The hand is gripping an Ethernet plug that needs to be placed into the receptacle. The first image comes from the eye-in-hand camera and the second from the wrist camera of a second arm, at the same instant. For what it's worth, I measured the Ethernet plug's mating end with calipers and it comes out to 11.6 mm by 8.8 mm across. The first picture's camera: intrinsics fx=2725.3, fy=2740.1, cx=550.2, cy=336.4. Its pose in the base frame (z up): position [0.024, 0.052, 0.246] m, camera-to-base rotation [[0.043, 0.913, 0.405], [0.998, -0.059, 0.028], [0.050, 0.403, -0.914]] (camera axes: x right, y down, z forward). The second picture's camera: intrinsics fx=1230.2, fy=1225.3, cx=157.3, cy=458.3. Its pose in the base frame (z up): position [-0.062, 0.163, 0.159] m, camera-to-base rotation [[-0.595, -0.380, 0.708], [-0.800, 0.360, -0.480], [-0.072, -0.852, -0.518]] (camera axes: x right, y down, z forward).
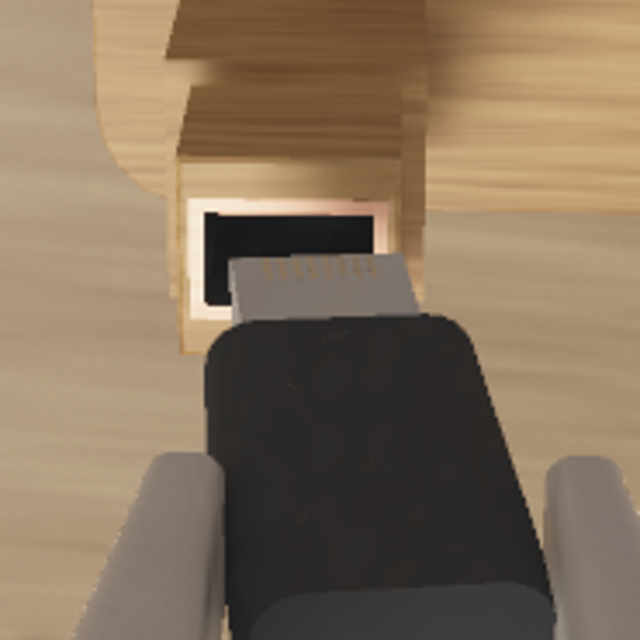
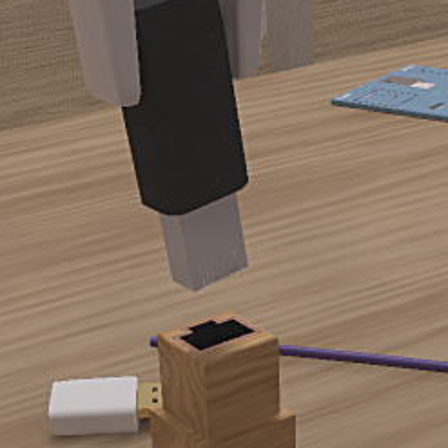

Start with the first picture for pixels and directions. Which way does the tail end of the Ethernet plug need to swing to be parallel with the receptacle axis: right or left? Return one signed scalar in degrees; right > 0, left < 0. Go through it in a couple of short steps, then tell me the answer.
Tip at x=316, y=298
30 mm back along its center line: x=365, y=513
If it were straight, that would be at x=301, y=501
The difference has a component of 65.0 px right
At about 17.25 px/mm, that's 65.0 / 17.25 = 3.8 mm
Its tail end leans asin(3.8 / 30) = 7° that way, so its tip points left
Answer: -7
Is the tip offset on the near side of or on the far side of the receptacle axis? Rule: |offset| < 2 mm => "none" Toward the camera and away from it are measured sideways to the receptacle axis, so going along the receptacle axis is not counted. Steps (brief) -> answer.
The first picture: tip at x=316, y=298, receptacle at x=288, y=260
The second picture: tip at x=210, y=274, receptacle at x=217, y=334
Let g be the gap along the axis, d the offset away from the first picture's camera, and s the offset to the right in the first picture
s ≈ 2.2 mm
In the first picture it looks 2.4 mm out along the axis: 0.38 g + 0.93 d - 0.01 s = 2.4
In the second picture it looks 10.4 mm out along the axis: 0.9 g + 0.38 d - 0.21 s = 10.4
Solving: g = 13.3 mm, d = -2.8 mm
Answer: Near side
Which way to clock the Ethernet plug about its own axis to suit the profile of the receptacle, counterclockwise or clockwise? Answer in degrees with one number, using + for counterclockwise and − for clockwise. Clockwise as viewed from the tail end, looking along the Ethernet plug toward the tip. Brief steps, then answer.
Across its tip, its midline runs from x=230, y=301 to x=401, y=295
Matched to the receptacle, that would run from x=230, y=301 to x=401, y=295
So it's rolled about 0°
Answer: 0
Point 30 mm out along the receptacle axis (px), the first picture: x=270, y=441
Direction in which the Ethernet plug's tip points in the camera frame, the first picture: [-0.17, -0.43, 0.89]
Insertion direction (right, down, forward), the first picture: [-0.05, -0.40, 0.91]
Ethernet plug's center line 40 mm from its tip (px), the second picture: x=167, y=45
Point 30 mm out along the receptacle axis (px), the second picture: x=208, y=174
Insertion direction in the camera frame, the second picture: [0.07, 0.85, 0.52]
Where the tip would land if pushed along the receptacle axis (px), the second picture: x=214, y=343
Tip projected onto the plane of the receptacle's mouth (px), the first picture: x=321, y=226
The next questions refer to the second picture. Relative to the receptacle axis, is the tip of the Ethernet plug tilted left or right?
Right
